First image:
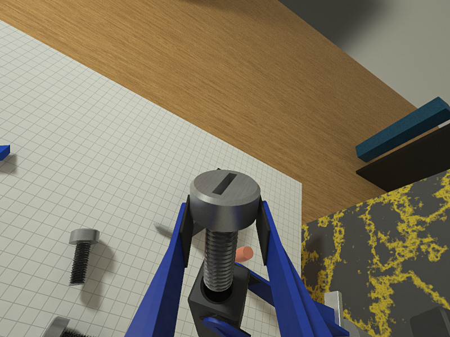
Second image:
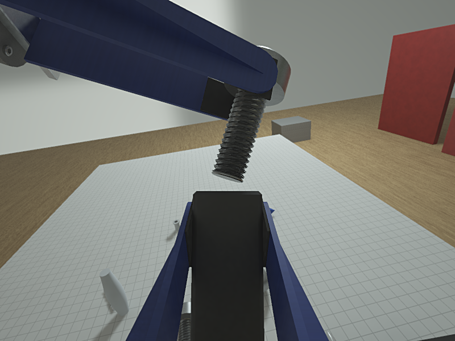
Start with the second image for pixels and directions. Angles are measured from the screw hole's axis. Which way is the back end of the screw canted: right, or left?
It's canted right.
